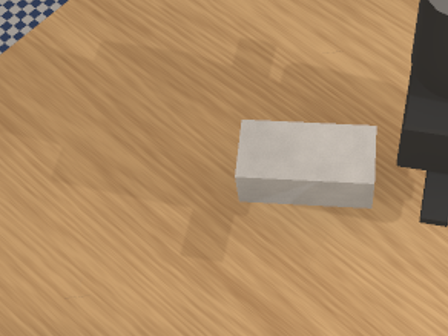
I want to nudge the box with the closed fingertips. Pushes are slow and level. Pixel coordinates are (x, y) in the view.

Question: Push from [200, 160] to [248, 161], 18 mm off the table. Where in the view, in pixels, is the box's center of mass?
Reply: [307, 164]

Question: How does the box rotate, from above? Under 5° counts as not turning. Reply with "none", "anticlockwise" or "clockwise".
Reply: none
